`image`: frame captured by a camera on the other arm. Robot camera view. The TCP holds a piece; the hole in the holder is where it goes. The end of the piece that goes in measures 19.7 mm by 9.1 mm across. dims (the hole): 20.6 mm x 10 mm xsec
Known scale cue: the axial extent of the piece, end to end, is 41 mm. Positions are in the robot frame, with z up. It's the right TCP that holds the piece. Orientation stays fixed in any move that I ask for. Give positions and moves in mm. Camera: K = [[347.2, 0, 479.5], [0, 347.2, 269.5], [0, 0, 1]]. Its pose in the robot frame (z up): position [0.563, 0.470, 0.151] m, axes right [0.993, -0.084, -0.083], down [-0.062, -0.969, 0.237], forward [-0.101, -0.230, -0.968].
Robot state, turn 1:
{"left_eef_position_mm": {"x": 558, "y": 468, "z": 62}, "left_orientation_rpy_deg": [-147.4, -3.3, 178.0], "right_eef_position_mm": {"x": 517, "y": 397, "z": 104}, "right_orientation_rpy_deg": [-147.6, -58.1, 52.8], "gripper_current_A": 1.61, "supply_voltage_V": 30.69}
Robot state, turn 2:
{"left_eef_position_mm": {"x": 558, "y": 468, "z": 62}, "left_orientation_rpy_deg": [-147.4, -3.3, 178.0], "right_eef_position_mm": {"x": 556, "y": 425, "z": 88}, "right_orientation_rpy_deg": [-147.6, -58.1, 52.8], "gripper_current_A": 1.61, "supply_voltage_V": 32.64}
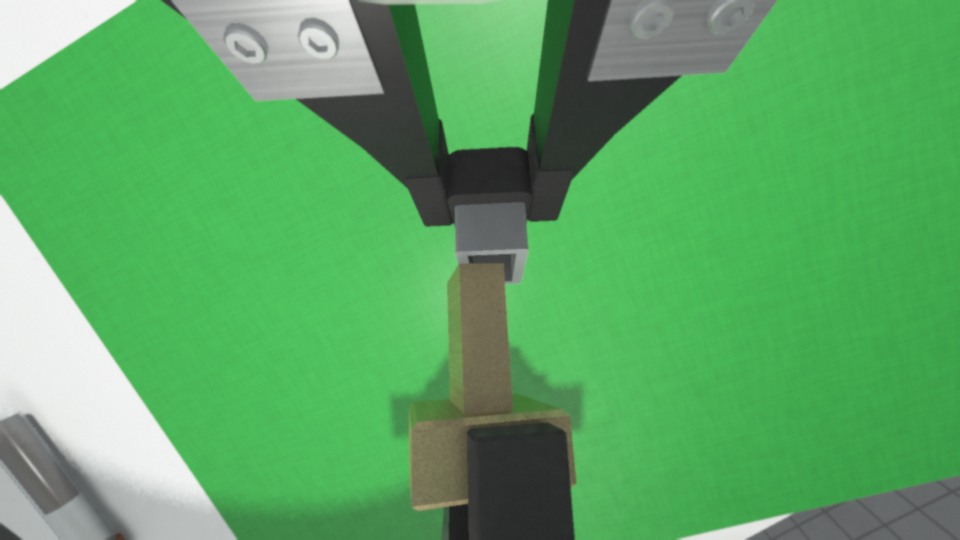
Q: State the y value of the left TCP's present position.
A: 468 mm
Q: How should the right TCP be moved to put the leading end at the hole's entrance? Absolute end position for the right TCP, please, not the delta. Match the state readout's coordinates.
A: {"x": 560, "y": 425, "z": 85}
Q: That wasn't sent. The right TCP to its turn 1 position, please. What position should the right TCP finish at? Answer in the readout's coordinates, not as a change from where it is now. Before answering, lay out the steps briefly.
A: Now at {"x": 556, "y": 425, "z": 88}
Move by {"x": -39, "y": -28, "z": 16}
x: 556 - 39 = 517
y: 425 - 28 = 397
z: 88 + 16 = 104
=> {"x": 517, "y": 397, "z": 104}
